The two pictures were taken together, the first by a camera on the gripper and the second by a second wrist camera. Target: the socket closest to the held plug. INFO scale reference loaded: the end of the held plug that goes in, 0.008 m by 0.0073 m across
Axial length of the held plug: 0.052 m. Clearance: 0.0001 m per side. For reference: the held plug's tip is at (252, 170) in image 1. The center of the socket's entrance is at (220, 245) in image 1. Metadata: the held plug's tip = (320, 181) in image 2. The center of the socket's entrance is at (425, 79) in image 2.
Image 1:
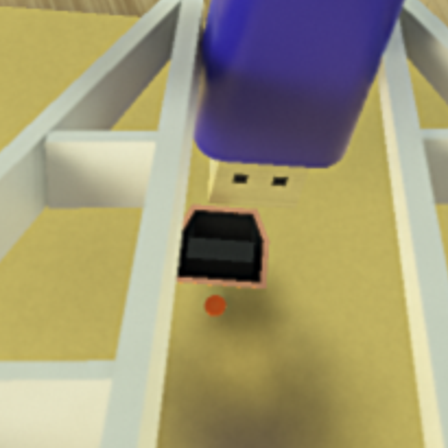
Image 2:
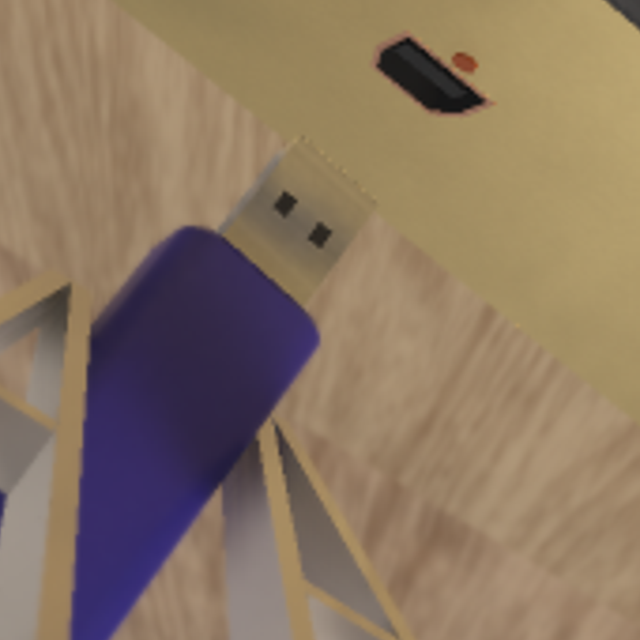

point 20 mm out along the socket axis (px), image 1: (227, 126)
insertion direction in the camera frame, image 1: [-0.07, 0.70, 0.71]
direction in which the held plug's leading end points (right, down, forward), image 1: [-0.17, 0.60, 0.79]
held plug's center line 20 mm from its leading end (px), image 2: (178, 370)
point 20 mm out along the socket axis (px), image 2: (298, 278)
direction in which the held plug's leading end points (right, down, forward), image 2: [0.55, -0.68, 0.49]
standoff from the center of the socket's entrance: 12 mm
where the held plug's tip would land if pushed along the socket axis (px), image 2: (398, 61)
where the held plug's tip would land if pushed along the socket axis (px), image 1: (247, 241)
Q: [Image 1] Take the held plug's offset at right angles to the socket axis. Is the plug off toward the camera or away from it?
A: away
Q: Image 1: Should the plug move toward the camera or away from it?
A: toward
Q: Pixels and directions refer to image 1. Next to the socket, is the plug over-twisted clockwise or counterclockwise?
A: counterclockwise
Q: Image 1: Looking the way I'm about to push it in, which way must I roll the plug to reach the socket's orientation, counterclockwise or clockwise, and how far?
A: Clockwise, 4°.
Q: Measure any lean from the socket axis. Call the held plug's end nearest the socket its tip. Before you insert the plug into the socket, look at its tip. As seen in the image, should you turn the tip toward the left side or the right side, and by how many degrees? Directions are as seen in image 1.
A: The right side, 5 degrees
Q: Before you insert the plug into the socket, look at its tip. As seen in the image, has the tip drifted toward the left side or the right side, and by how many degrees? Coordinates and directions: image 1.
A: The left side, 5 degrees
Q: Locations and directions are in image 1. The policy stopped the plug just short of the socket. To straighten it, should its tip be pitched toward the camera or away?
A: Its tip should be pitched toward the camera.
